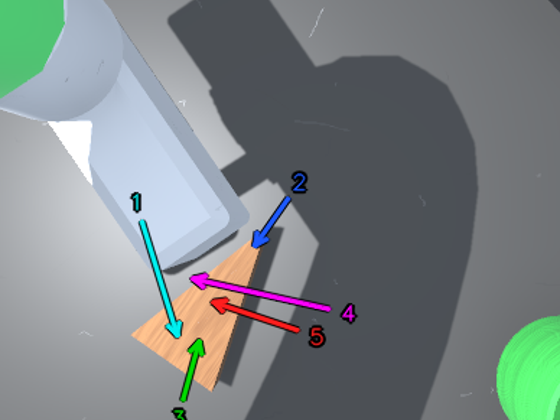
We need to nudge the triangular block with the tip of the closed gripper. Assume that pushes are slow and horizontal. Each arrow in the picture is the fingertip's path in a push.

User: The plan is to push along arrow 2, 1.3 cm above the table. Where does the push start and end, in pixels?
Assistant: From (288, 198) to (255, 245)

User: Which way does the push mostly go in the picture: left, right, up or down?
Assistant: down

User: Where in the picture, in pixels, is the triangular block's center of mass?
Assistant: (207, 314)

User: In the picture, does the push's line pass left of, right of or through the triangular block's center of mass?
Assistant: Through it

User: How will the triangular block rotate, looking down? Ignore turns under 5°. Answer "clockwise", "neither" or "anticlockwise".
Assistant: neither
